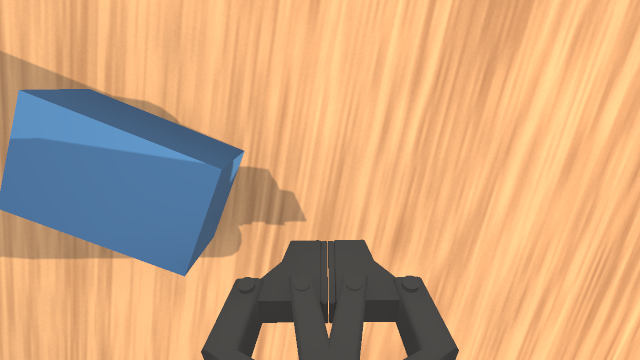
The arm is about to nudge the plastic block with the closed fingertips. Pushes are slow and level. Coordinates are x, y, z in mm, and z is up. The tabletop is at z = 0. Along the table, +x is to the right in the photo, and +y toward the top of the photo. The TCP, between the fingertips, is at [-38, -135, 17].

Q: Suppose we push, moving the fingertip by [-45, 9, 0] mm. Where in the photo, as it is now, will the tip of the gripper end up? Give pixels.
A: [186, 225]

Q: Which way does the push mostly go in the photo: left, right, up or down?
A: left

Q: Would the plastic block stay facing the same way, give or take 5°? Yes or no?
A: No

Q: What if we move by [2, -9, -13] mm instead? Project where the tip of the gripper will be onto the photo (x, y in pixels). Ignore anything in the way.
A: [334, 259]

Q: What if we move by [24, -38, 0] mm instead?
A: [395, 350]

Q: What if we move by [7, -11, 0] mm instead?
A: [348, 280]
